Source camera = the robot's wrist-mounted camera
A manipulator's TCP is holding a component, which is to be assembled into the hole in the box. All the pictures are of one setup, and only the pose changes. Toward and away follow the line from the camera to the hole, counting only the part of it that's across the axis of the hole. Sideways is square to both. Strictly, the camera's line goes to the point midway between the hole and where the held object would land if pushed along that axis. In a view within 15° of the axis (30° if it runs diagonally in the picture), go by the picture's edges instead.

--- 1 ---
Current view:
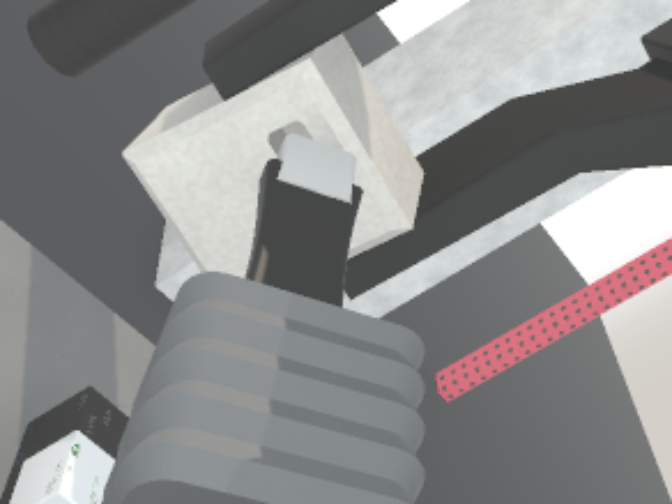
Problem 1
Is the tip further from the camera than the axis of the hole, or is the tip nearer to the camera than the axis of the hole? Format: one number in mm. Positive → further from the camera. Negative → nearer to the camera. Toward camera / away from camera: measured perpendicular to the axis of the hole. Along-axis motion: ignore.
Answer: -1.7
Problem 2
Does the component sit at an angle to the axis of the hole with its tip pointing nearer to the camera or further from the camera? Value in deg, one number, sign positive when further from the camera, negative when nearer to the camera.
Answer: -7
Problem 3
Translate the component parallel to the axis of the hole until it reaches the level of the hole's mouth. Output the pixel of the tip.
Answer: (319, 150)
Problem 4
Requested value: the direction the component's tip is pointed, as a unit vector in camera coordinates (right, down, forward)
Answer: [-0.06, -0.45, 0.89]
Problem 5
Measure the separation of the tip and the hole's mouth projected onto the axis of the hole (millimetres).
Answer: 1.8

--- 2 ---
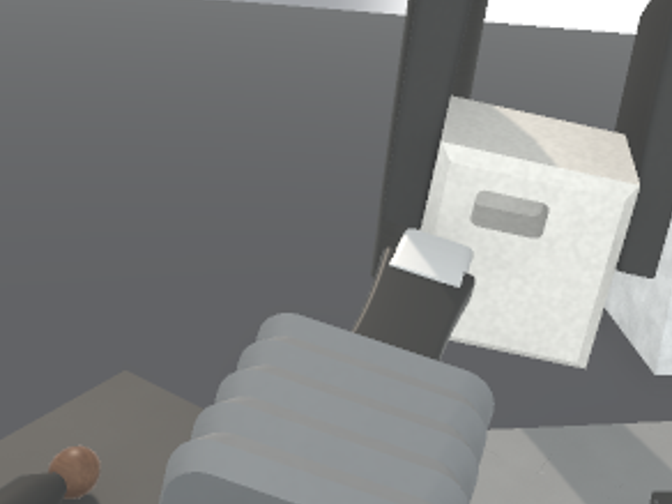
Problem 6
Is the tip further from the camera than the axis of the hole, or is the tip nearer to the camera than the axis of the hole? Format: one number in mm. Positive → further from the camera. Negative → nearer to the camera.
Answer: +4.0
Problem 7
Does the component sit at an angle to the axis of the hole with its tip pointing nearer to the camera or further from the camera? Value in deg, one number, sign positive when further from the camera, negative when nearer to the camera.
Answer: +1
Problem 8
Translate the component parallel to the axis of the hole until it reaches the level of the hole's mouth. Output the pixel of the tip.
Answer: (437, 243)
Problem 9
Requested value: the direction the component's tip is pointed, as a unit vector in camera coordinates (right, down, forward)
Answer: [0.15, -0.26, 0.96]
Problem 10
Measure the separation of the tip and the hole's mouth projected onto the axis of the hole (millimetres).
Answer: 2.2
